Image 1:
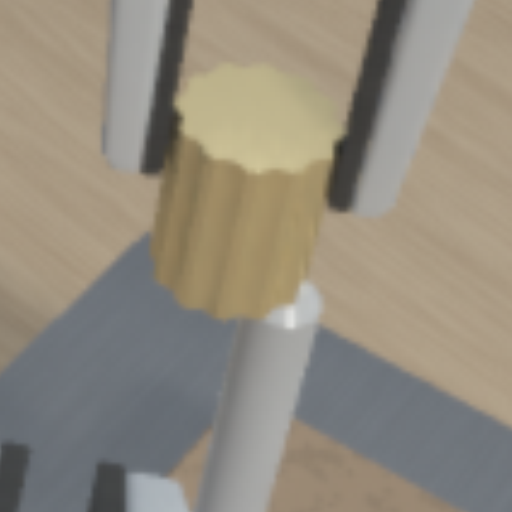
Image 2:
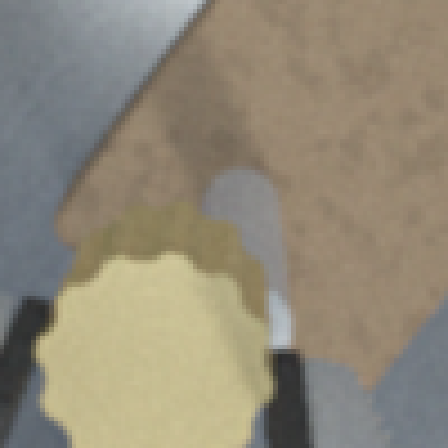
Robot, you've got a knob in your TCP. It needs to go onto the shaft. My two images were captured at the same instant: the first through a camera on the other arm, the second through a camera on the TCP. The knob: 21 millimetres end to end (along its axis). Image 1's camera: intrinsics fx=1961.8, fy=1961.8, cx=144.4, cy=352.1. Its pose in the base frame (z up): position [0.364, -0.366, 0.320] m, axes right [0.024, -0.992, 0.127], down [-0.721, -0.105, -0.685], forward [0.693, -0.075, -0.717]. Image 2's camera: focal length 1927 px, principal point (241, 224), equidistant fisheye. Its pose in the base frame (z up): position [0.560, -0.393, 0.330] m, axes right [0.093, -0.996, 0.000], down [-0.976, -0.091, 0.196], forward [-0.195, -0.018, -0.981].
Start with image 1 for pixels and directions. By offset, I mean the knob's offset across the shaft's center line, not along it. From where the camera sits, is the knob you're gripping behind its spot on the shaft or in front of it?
Behind
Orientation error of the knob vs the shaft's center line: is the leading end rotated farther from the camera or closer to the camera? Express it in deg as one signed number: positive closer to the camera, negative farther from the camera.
0
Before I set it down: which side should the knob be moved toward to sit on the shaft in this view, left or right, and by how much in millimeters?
Right, 6.8 millimeters
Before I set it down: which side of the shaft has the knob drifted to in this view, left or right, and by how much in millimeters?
Left, 6.8 millimeters
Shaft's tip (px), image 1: (286, 286)
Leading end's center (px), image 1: (227, 264)
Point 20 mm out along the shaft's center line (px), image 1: (321, 147)
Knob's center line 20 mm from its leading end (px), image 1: (258, 124)
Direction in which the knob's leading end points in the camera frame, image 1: [-0.13, 0.69, 0.72]
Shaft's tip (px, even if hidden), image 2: (240, 335)
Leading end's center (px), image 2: (166, 302)
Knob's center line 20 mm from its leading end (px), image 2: (155, 365)
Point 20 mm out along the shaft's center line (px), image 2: (240, 402)
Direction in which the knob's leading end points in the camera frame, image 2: [0.00, -0.20, 0.98]
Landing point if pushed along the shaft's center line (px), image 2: (166, 301)
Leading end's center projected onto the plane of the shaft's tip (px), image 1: (227, 265)
